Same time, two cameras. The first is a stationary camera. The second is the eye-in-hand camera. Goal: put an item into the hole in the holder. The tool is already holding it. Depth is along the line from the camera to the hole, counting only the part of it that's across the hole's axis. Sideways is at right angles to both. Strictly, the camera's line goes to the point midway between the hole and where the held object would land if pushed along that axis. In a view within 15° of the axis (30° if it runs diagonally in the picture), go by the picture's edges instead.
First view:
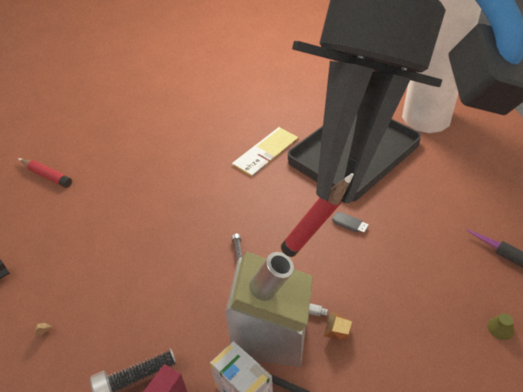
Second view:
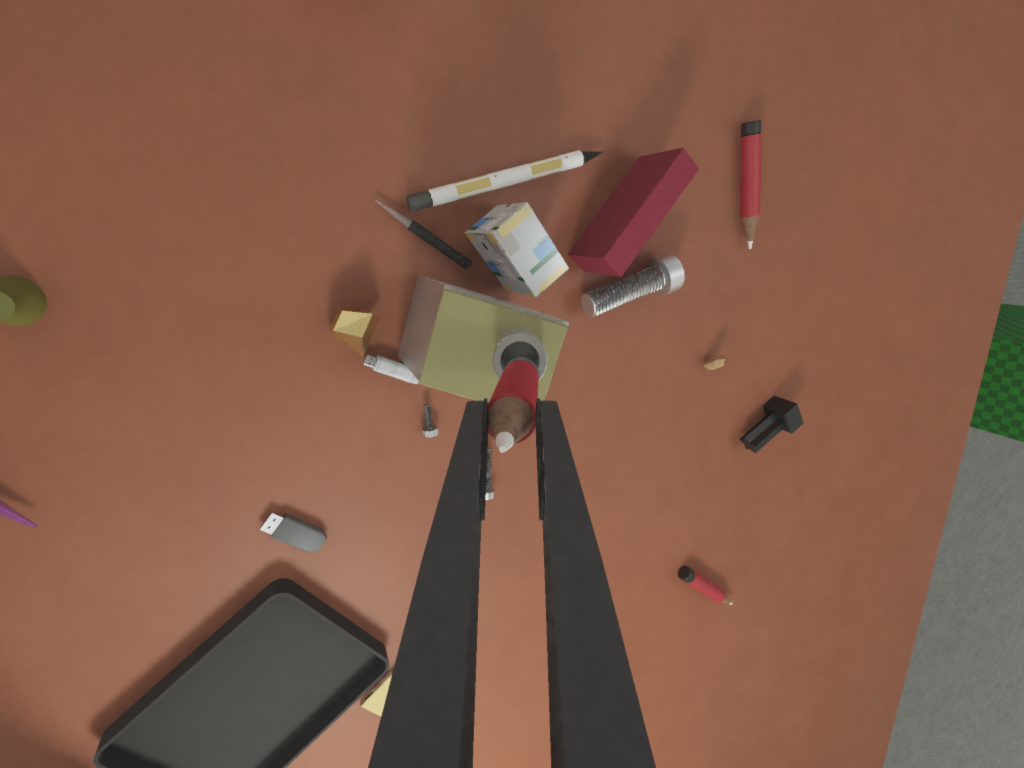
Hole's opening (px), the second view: (519, 361)
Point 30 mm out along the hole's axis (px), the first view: (294, 246)
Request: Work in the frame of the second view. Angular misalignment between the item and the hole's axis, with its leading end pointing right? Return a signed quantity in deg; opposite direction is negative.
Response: +4
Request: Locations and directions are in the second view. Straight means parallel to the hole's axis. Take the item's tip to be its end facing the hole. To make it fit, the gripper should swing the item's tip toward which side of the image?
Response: Left
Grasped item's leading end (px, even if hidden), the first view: (288, 249)
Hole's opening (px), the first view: (280, 264)
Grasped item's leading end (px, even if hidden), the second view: (521, 374)
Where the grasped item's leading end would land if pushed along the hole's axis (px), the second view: (520, 368)
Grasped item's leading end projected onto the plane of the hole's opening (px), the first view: (279, 261)
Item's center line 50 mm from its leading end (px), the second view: (514, 400)
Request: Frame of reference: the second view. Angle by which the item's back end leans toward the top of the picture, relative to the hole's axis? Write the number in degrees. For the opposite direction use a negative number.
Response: -1
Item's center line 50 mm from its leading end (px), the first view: (317, 215)
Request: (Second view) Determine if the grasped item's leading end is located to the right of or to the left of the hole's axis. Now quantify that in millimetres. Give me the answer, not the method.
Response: 0 mm
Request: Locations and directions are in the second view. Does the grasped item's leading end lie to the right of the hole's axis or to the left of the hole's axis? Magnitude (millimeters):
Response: 0 mm
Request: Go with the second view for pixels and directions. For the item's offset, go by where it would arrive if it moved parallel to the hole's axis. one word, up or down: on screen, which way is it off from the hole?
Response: down
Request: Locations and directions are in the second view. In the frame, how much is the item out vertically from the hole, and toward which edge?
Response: 3 mm, toward the bottom edge
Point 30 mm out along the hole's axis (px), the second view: (521, 370)
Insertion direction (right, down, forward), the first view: [-0.36, 0.59, 0.72]
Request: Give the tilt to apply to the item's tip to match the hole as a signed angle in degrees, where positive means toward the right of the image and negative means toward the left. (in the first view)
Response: +2°
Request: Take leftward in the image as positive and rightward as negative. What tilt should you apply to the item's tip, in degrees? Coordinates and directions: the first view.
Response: -2°
